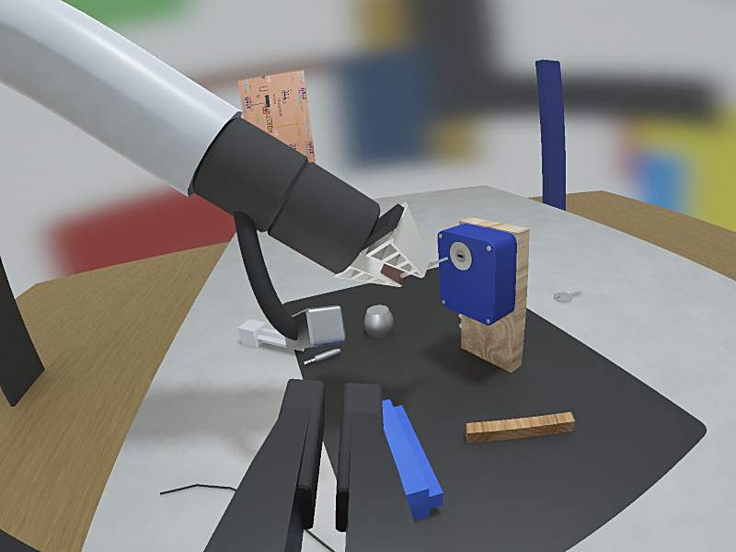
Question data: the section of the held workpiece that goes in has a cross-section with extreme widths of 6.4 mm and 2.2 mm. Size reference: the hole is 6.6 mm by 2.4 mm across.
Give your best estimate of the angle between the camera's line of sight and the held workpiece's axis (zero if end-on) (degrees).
49 deg

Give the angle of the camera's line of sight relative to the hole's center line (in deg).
47 deg

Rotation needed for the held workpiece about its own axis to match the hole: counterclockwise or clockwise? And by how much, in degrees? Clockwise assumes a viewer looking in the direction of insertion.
Unclear from this view: somewhere between 43 deg clockwise and 5 deg counterclockwise. A closer look or another angle would help.

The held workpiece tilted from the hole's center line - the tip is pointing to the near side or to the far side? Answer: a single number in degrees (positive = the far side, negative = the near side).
0

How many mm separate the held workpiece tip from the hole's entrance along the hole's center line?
19 mm

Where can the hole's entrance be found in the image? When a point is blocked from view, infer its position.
[460, 256]

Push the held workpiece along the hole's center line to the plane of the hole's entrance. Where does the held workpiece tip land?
[461, 252]

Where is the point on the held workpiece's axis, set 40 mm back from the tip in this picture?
[411, 271]

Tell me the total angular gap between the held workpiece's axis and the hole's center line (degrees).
0 deg
